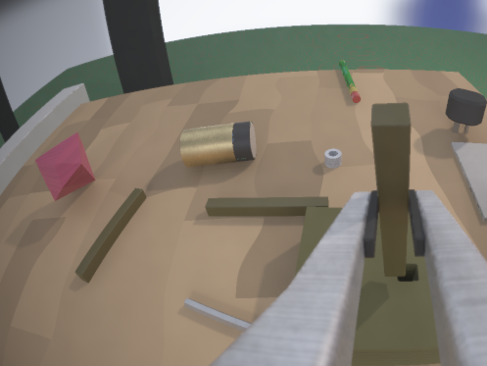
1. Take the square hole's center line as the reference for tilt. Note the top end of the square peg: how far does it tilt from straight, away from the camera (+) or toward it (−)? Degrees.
-11°
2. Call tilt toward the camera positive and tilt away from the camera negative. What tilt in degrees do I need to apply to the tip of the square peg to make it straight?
+11°
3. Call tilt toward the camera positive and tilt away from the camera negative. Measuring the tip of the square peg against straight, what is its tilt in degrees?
-11°
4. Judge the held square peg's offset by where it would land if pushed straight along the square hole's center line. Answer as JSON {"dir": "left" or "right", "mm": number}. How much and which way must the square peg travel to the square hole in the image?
{"dir": "right", "mm": 7}
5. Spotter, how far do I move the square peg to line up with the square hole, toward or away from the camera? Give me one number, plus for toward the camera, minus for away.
-4 mm
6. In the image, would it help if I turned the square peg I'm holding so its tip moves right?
No
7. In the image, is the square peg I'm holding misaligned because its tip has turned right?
Yes
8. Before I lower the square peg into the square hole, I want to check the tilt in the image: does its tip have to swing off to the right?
No
